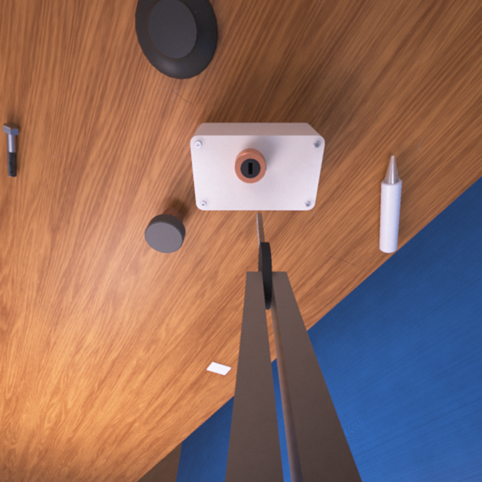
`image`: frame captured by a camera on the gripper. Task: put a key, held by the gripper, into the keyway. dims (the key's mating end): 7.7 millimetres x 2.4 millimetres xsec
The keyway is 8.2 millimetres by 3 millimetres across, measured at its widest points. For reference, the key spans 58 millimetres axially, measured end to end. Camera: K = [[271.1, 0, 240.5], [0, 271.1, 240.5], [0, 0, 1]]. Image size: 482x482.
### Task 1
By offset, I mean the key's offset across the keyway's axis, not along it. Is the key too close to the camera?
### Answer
No.

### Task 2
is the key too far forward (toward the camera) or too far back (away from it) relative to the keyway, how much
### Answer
too far back, 9.0 mm

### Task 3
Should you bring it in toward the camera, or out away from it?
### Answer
In toward the camera

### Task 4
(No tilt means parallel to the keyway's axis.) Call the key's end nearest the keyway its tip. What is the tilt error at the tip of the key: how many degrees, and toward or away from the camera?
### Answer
4° toward the camera

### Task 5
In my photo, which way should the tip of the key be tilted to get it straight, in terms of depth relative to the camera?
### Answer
Away from the camera

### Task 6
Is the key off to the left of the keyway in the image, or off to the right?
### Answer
It's off to the right.
